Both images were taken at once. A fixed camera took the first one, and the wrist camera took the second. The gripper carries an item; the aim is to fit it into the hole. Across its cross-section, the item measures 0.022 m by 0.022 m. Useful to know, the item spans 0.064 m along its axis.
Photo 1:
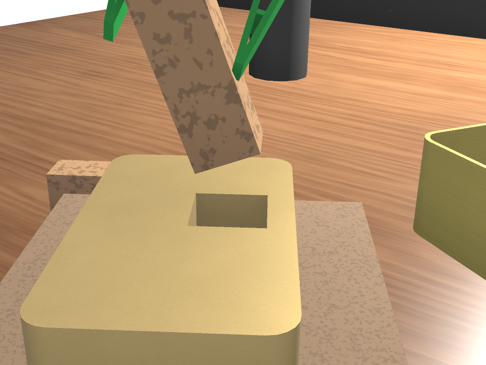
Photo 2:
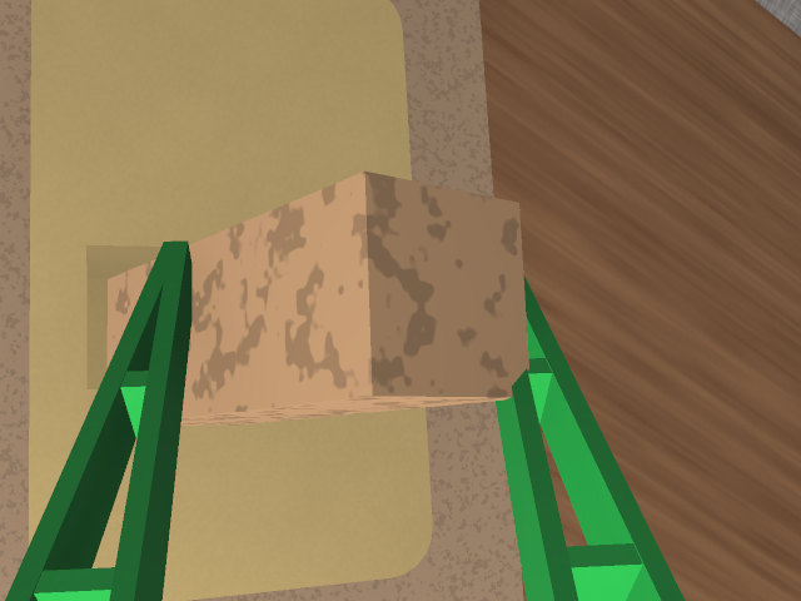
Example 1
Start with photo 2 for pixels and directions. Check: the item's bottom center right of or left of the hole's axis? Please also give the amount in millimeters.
0.9 mm right
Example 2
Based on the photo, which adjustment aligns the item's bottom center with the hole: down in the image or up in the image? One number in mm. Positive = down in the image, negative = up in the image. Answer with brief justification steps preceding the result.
Bottom at x=175, y=354, hole at x=161, y=316
Gap along the axis ≈ 17.0 mm
Pushed straight in, it lands at x=164, y=365
Its miss has a component of 49.2 px down in the image
Scale that way ≈ 5.72 px/mm
Offset = 49.2 / 5.72 = 8.6 mm
Answer: -8.6
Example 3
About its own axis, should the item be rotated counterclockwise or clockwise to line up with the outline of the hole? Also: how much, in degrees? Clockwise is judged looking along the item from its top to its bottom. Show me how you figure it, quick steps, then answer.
Across its bottom, its midline runs from x=175, y=425 to x=175, y=285
Matched to the hole, that would run from x=176, y=425 to x=174, y=285
So it's rolled about 1° clockwise
Answer: 1° counterclockwise
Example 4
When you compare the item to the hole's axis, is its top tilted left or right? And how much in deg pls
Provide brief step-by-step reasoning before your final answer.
Bottom at x=175, y=354
50 mm back along its center line: x=372, y=309
If it were straight, that would be at x=226, y=302
The difference has a component of 151.9 px right
At about 8.89 px/mm, that's 151.9 / 8.89 = 17.1 mm
Its top leans asin(17.1 / 50) = 20° that way, so its bottom points left
Answer: 20° right
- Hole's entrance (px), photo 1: x=229, y=209
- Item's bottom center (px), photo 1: x=230, y=151
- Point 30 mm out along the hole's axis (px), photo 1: x=229, y=122
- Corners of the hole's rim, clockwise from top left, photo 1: x=195, y=193, x=267, y=195, x=266, y=228, x=187, y=225
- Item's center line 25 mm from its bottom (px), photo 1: x=203, y=81
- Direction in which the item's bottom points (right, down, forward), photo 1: [0.33, 0.88, 0.35]
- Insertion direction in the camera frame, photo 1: [-0.01, 0.92, 0.40]
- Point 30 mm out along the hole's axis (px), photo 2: x=181, y=285
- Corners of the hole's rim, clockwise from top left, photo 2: x=86, y=245, x=231, y=247, x=235, y=384, x=87, y=389
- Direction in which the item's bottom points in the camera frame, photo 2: [-0.64, 0.15, 0.76]
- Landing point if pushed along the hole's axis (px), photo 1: x=230, y=198
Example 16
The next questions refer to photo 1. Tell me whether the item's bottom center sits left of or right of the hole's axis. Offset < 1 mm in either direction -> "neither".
neither
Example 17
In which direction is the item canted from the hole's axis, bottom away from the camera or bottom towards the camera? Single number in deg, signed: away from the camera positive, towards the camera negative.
-2
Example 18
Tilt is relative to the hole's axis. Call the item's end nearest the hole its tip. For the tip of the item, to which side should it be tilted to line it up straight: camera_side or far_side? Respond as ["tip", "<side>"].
["tip", "far_side"]
